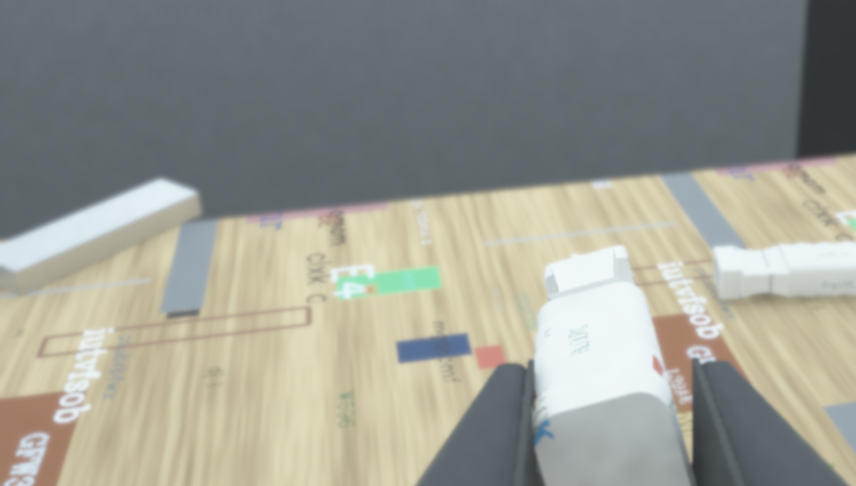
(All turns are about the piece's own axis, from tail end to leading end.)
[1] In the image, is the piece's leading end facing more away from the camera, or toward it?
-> away
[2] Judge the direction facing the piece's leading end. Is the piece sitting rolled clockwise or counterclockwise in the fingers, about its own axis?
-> clockwise
